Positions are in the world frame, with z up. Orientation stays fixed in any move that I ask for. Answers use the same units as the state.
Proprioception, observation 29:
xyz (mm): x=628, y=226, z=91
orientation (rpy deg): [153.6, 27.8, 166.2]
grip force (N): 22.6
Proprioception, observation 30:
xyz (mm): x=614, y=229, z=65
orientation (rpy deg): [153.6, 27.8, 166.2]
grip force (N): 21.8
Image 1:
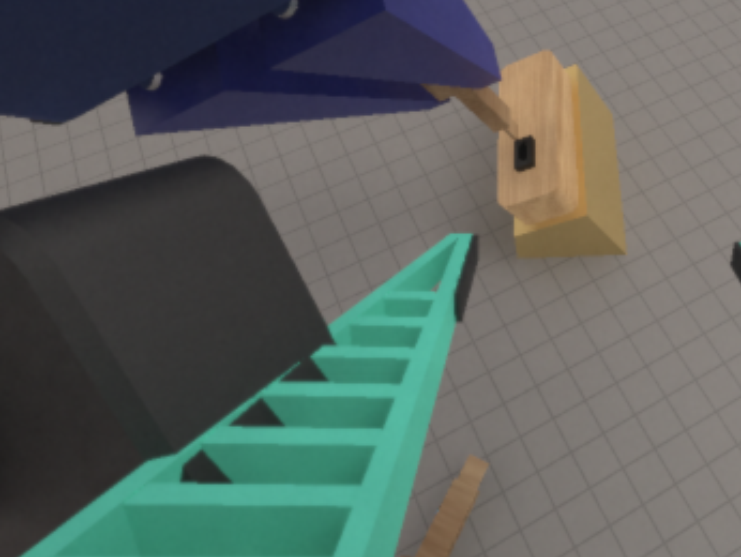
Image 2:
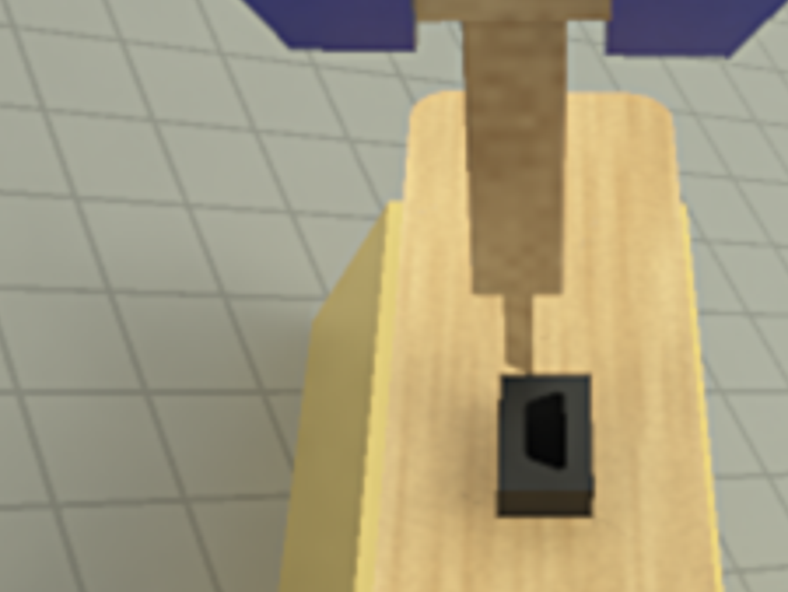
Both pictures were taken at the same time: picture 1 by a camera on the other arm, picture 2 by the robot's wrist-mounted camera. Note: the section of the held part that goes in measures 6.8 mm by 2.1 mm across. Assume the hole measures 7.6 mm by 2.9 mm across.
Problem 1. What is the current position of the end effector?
x=614, y=229, z=65

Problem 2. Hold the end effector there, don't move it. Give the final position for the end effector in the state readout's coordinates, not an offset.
x=614, y=229, z=65
